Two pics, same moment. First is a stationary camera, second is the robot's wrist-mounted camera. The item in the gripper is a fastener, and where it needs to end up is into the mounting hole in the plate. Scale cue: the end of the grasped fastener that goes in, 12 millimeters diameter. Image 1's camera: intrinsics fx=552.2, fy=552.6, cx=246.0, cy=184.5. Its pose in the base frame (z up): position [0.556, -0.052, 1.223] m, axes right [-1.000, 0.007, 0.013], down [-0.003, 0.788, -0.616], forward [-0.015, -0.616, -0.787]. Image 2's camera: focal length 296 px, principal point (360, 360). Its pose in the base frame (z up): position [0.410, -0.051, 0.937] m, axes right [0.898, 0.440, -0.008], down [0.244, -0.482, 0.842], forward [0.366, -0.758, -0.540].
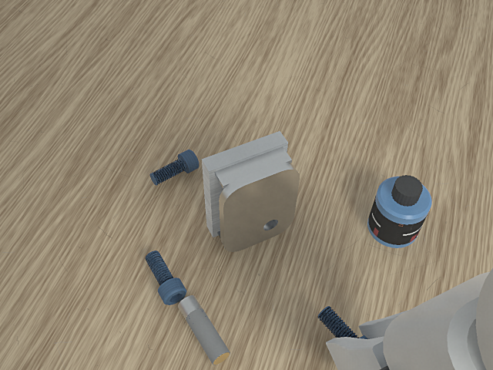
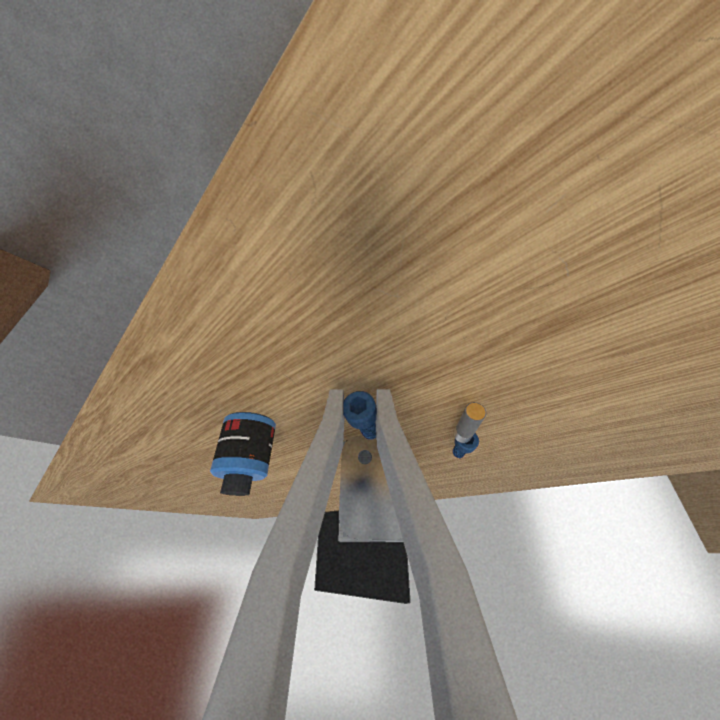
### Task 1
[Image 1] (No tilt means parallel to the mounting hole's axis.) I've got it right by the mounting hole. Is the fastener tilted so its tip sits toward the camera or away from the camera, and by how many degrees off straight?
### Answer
Tip toward the camera, 4°
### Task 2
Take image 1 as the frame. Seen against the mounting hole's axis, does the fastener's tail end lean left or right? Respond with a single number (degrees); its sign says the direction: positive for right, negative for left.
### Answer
11
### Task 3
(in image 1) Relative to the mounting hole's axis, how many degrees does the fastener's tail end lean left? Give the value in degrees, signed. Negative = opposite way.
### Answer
-11
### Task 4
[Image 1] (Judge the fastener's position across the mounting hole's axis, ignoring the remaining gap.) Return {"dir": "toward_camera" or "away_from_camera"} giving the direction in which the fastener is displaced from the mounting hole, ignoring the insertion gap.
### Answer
{"dir": "toward_camera"}
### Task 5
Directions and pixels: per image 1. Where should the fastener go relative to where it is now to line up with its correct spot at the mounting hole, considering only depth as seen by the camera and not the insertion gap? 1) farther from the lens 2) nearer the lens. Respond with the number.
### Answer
1
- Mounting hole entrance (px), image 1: (270, 225)
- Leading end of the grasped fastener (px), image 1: (323, 311)
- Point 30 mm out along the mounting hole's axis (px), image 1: (289, 255)
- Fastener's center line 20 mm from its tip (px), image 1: (343, 333)
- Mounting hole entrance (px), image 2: (365, 457)
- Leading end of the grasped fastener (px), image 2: (370, 431)
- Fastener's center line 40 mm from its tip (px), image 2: (358, 406)
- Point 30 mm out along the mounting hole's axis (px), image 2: (365, 447)
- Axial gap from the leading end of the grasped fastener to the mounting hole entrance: 81.5 mm
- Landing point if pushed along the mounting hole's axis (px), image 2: (367, 462)
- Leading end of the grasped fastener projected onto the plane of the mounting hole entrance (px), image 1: (268, 223)
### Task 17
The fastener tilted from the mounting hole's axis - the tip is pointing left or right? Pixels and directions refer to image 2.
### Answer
Right
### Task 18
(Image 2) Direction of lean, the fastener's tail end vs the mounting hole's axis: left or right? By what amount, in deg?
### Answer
Left, 11°
